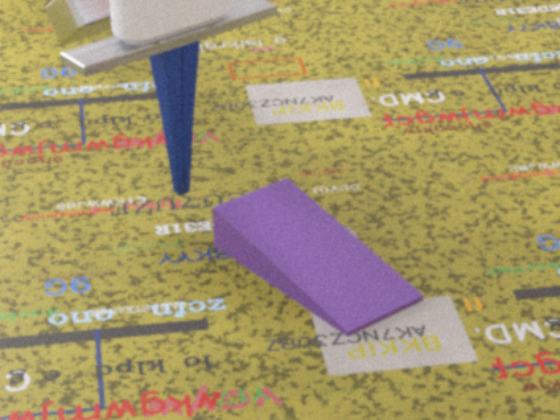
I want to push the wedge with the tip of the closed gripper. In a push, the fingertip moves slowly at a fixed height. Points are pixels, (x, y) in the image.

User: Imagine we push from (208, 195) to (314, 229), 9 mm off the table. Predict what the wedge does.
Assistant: It slides, and turns clockwise by about 15° (seen from above).
